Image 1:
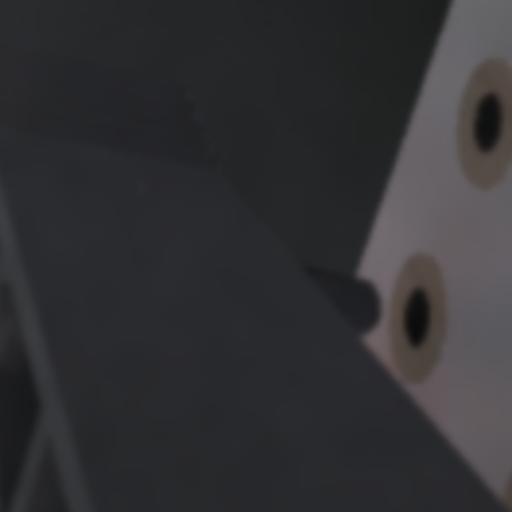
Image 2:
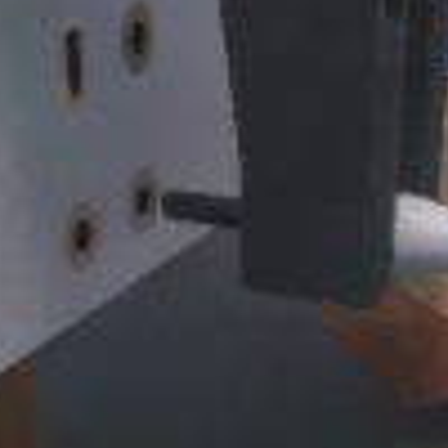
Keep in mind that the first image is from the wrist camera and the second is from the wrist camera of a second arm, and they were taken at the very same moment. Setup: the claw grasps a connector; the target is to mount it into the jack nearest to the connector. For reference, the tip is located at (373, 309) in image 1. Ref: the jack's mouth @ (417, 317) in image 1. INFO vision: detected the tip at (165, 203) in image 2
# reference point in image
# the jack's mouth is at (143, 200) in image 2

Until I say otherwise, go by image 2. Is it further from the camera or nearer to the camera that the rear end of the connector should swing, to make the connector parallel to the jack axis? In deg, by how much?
0 degrees
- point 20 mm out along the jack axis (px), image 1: (151, 265)
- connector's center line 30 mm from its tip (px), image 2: (378, 232)
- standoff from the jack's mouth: 3 mm
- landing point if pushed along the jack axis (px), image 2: (143, 200)
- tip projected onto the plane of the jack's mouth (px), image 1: (417, 317)
